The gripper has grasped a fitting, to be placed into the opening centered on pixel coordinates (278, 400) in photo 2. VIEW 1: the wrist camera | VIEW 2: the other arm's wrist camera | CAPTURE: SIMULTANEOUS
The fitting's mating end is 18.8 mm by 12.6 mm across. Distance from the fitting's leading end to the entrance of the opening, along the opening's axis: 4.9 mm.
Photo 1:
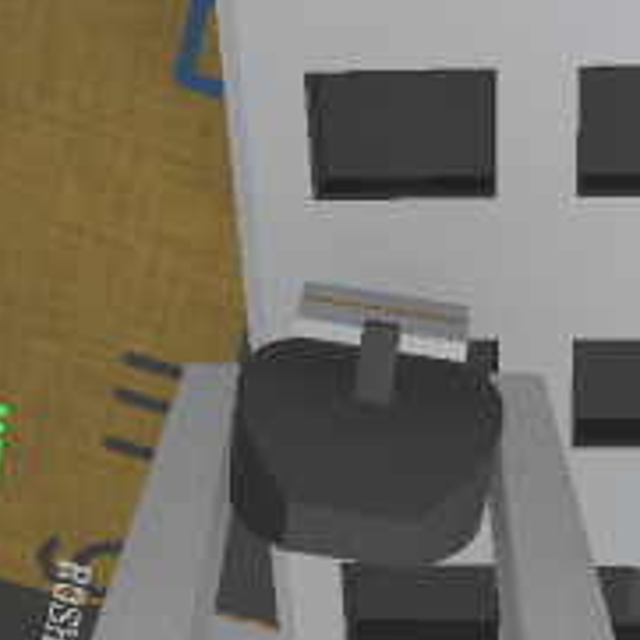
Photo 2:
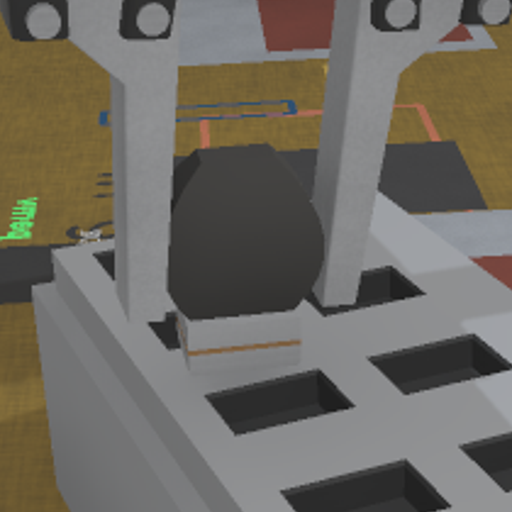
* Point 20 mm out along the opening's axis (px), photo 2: (274, 291)
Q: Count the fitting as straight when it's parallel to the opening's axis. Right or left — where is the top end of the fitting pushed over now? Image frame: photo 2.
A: It is pushed over to the right.
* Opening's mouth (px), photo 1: (412, 394)
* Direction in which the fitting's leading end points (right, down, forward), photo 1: [0.06, -0.47, 0.88]
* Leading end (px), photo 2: (238, 353)
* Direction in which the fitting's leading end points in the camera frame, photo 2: [0.00, 0.84, 0.55]
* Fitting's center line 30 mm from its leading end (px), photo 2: (235, 190)
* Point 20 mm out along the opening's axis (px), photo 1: (399, 481)
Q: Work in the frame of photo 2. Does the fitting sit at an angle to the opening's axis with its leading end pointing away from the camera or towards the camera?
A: Away
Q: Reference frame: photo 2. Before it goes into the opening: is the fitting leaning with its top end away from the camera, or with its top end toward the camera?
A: toward
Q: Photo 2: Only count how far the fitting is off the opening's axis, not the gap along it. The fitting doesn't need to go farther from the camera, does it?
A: No, it doesn't.
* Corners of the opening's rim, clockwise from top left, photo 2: (208, 395), (317, 370), (351, 406), (237, 433)
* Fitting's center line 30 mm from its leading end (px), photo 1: (356, 492)
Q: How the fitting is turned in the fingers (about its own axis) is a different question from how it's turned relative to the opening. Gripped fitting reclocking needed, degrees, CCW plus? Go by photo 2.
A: +6°
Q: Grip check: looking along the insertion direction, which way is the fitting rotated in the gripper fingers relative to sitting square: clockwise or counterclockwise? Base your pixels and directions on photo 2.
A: Clockwise
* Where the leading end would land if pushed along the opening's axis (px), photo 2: (239, 378)
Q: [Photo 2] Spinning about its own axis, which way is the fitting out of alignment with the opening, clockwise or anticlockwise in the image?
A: It's out clockwise.
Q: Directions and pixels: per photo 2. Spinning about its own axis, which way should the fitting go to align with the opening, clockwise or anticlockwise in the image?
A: It should go anticlockwise.
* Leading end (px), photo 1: (380, 337)
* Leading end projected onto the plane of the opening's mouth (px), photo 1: (384, 320)
